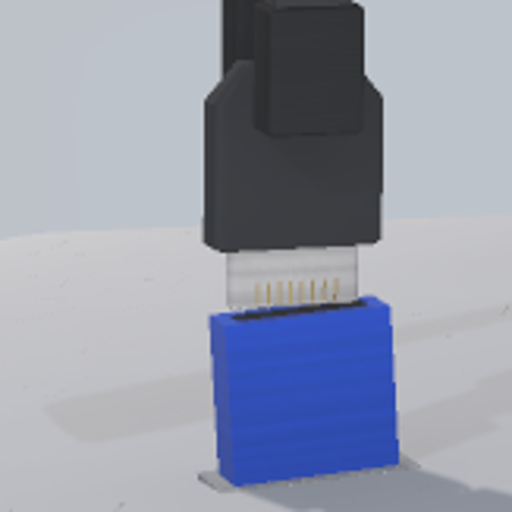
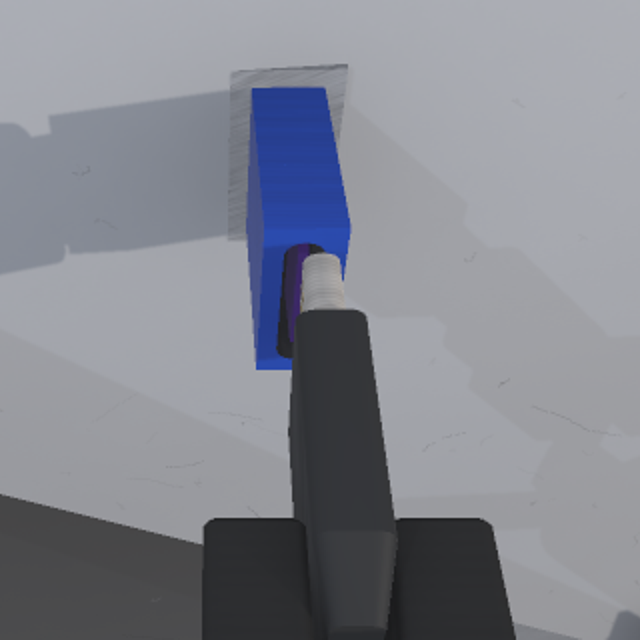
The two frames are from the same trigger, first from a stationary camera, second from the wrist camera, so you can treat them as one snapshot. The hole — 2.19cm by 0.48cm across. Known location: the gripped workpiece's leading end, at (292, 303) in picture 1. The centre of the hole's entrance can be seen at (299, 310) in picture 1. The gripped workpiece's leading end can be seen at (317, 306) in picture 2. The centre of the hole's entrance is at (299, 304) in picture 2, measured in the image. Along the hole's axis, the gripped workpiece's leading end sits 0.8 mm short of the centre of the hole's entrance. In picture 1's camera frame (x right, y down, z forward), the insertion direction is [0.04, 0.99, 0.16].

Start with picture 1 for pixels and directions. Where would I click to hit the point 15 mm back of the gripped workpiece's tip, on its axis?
(293, 208)

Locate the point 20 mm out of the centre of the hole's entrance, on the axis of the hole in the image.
(292, 183)

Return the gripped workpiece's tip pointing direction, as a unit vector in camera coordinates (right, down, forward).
[-0.03, 0.99, 0.16]

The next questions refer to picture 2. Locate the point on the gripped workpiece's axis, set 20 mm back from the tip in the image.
(332, 466)

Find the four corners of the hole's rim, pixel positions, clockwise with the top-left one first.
(284, 244), (327, 243), (312, 358), (275, 358)

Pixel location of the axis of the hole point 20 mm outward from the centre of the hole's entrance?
(317, 456)

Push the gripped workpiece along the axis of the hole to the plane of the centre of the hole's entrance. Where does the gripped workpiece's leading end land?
(316, 301)

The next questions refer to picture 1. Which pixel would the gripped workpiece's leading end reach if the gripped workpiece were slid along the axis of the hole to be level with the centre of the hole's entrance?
(292, 308)

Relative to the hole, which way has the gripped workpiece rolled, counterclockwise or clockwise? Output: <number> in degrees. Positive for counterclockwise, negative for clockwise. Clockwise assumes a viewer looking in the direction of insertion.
2

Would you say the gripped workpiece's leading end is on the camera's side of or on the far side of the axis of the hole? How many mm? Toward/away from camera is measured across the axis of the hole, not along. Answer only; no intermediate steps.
2 mm to the far side

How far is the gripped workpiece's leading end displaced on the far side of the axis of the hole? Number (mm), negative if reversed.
2

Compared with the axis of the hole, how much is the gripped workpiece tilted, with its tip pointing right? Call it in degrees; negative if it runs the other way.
-4
